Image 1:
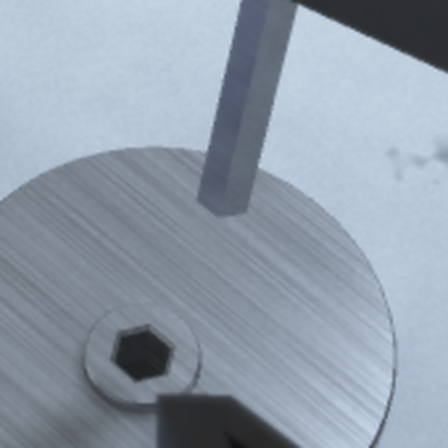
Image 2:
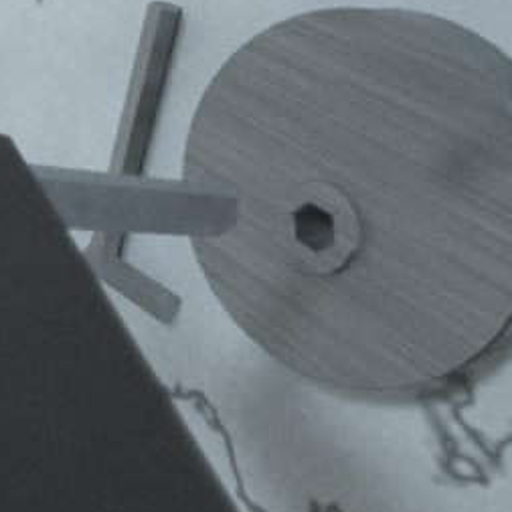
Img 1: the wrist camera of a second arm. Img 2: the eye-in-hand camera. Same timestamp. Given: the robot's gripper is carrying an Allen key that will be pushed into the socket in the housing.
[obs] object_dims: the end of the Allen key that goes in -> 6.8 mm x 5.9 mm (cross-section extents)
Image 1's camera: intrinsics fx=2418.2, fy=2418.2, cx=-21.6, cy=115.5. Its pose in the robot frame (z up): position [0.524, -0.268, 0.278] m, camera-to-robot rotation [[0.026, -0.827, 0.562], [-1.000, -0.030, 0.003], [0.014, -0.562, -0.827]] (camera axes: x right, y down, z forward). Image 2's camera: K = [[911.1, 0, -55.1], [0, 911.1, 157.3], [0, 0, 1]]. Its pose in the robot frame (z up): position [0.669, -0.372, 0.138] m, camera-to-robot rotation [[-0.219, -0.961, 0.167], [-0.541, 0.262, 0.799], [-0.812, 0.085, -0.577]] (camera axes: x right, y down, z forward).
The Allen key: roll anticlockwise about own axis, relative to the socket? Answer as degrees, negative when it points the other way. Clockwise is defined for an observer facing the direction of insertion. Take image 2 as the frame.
-1
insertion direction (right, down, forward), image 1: [-0.01, 0.56, 0.83]
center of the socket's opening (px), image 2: (311, 228)
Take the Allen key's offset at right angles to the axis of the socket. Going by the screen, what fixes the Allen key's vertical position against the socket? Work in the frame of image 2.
Bring it lower
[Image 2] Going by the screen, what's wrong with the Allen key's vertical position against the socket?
It's high
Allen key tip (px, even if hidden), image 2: (220, 211)
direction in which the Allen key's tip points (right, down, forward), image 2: [0.80, 0.09, 0.59]
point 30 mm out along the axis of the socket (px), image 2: (182, 257)
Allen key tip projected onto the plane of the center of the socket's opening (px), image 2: (345, 188)
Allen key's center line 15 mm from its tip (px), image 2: (142, 204)
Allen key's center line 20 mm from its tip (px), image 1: (251, 79)
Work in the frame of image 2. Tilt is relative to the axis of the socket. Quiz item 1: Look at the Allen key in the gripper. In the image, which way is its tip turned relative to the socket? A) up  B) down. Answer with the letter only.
B
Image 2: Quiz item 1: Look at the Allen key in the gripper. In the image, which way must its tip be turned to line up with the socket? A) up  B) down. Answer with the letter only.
A
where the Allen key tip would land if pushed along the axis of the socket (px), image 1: (200, 321)
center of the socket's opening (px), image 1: (142, 353)
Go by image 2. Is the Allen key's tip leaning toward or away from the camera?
It's leaning away from the camera.
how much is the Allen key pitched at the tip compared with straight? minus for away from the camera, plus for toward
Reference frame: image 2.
-3°
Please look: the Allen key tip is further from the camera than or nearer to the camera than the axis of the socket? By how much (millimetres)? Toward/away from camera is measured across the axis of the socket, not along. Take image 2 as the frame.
7.2 mm nearer
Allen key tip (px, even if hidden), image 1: (223, 199)
